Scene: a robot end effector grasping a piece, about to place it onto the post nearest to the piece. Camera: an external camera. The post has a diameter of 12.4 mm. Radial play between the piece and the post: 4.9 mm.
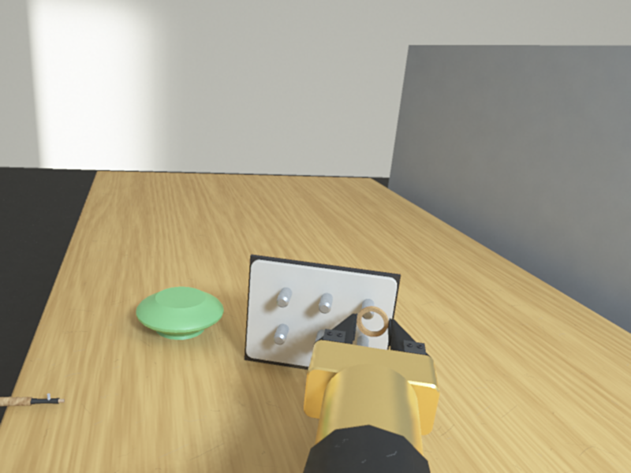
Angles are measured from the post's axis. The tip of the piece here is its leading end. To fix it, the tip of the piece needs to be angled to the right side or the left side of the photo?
It needs to be angled to the left side.

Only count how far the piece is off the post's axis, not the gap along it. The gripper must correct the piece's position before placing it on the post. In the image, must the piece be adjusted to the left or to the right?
To the left
